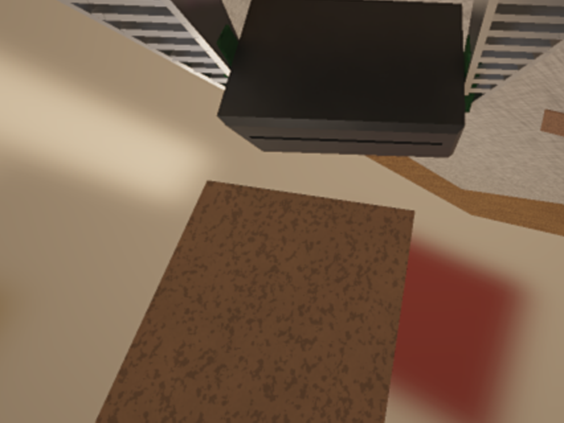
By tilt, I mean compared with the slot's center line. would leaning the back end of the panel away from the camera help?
yes
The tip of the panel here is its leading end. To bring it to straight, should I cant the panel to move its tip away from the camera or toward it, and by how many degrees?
Tip toward the camera, 3.7°
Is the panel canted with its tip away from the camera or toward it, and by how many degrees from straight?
Tip away from the camera, 3.7°
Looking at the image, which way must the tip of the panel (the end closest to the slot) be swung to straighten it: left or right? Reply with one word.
left
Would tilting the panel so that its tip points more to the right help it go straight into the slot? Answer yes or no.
no
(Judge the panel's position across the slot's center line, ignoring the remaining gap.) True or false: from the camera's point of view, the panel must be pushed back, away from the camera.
True
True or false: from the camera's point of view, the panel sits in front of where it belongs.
True
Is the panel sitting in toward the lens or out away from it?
in
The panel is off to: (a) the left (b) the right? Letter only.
a
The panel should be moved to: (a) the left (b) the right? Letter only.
b
